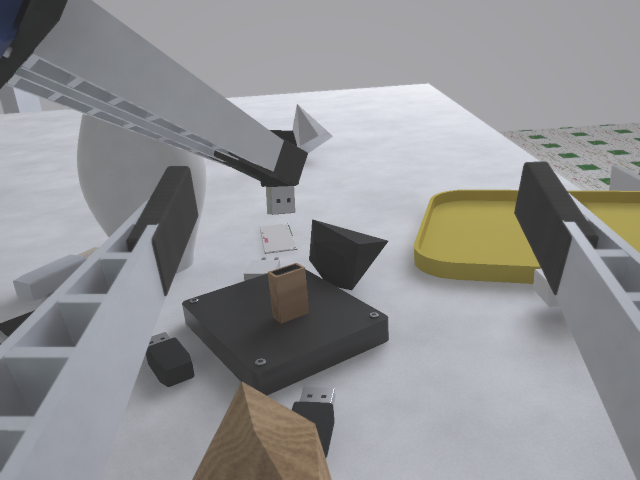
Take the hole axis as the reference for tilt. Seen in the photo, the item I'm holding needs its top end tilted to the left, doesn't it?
Yes
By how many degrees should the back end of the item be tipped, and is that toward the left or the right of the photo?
3.0°, toward the left.
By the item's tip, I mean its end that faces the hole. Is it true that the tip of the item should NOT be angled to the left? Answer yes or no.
yes
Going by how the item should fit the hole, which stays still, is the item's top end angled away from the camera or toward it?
The top end is angled 14.8 degrees away from the camera.
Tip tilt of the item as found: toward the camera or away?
As found, the tip is tilted 14.8° toward the camera.
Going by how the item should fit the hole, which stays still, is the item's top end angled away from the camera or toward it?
The top end is angled 14.8 degrees away from the camera.
